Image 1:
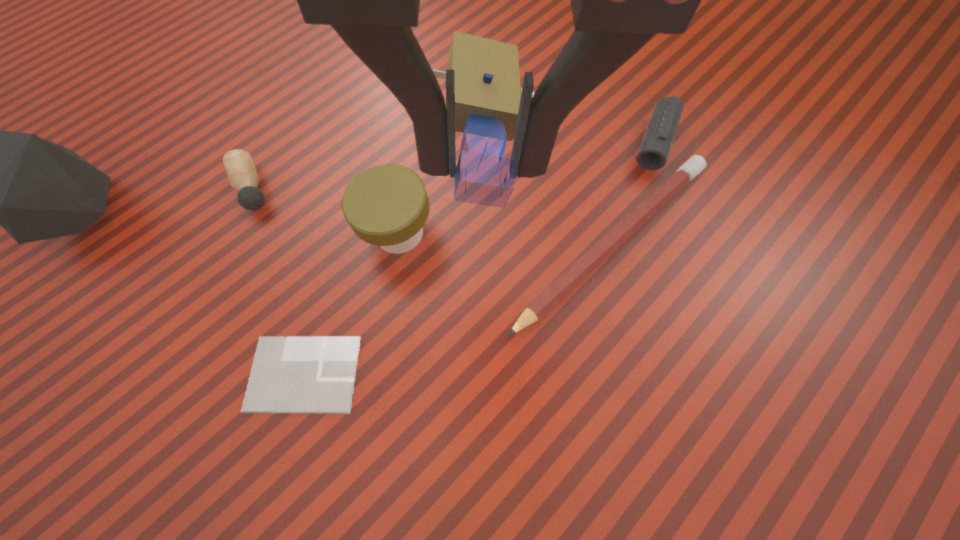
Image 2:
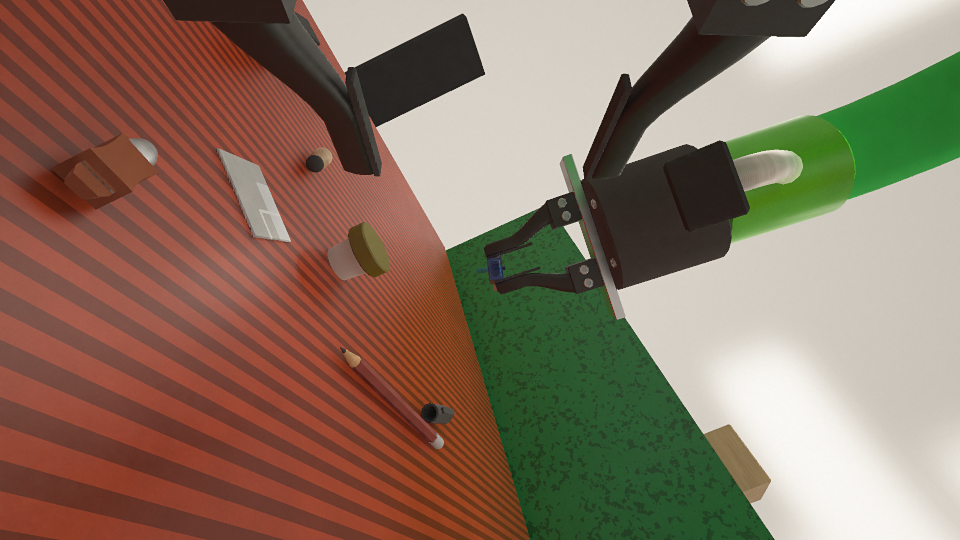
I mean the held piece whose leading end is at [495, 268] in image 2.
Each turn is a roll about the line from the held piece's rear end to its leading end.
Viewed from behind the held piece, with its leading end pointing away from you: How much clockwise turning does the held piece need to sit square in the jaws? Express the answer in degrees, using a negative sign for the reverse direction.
12
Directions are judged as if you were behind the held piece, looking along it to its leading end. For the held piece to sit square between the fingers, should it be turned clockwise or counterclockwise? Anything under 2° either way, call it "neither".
Clockwise
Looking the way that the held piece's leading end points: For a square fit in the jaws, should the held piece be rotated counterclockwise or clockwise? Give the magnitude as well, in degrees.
Clockwise, 12°
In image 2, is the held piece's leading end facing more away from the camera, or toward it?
Toward
